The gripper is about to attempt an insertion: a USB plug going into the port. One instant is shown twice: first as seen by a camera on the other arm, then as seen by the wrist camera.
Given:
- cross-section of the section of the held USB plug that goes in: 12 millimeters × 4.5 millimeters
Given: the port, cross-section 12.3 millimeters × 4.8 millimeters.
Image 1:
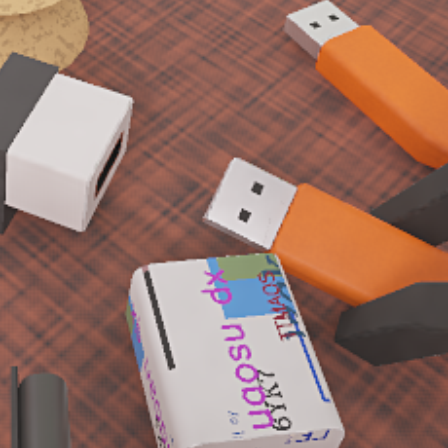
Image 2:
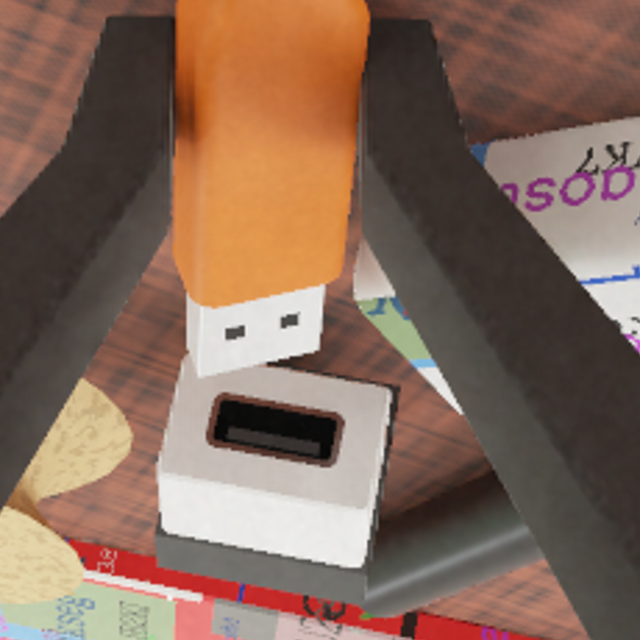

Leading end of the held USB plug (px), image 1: (218, 188)
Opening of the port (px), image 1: (108, 164)
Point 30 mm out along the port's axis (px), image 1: (273, 222)
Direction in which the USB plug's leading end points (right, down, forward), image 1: [-0.89, -0.45, 0.11]
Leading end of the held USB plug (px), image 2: (252, 347)
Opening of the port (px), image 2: (275, 429)
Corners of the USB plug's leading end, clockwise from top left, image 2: (184, 343), (304, 316), (319, 351), (198, 379)
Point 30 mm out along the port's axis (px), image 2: (278, 287)
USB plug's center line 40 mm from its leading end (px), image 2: (271, 34)
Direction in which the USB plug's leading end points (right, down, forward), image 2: [-0.04, 0.68, 0.73]
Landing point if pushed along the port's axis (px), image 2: (252, 434)
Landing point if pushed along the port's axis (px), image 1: (113, 152)
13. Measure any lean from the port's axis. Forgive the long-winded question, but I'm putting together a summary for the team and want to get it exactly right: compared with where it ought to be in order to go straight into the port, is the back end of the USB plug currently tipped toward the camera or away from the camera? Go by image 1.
Away
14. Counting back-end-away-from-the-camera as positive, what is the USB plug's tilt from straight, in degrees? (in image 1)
9 degrees
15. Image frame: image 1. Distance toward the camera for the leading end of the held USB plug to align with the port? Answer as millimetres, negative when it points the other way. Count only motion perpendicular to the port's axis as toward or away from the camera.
0.7
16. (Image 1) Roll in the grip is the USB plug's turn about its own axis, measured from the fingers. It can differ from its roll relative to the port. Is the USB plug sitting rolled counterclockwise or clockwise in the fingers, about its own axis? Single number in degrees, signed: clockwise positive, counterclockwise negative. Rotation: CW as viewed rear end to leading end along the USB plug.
-19
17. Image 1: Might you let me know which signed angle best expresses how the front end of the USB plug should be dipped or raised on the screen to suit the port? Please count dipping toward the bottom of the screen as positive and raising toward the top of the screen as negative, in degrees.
+8°
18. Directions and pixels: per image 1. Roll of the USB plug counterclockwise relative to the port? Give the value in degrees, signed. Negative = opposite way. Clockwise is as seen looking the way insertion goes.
29
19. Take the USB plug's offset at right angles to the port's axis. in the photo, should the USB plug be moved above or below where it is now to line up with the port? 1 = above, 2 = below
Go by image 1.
2
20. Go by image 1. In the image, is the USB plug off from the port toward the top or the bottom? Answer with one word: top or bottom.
top
